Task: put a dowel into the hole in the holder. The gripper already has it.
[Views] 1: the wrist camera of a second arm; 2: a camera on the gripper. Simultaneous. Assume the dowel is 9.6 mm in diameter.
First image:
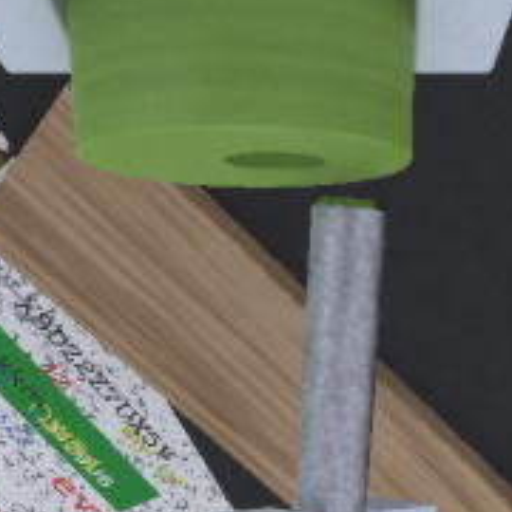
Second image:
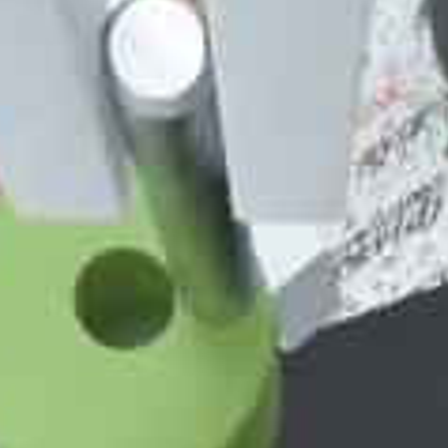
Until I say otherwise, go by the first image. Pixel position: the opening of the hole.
(275, 161)

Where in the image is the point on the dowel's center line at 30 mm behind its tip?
(334, 441)

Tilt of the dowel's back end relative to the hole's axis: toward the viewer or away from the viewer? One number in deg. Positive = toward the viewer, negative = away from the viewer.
-5

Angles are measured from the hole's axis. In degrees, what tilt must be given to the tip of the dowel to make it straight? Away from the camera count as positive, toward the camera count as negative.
+5°

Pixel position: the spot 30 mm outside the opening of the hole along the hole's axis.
(279, 421)

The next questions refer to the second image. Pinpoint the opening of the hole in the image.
(124, 298)

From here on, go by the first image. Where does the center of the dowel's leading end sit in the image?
(350, 199)

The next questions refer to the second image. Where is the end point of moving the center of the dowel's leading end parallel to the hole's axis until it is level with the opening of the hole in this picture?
(221, 299)

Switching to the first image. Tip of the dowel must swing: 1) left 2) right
1

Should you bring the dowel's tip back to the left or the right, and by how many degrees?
The left, 4°

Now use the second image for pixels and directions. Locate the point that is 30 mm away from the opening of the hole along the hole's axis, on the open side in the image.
(80, 164)

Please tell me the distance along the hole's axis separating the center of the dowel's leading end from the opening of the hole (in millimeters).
3.3 mm

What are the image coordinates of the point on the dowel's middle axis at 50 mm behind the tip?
(167, 86)

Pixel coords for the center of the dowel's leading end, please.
(218, 286)

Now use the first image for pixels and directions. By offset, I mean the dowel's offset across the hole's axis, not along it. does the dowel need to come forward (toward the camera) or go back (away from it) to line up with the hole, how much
forward, 6.8 mm

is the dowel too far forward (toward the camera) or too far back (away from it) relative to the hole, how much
too far back, 6.8 mm

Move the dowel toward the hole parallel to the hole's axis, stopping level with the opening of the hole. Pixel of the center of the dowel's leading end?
(350, 171)

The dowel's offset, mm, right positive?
9.1 mm

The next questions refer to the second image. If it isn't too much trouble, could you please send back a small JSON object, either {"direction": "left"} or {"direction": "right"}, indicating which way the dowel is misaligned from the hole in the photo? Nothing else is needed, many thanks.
{"direction": "right"}
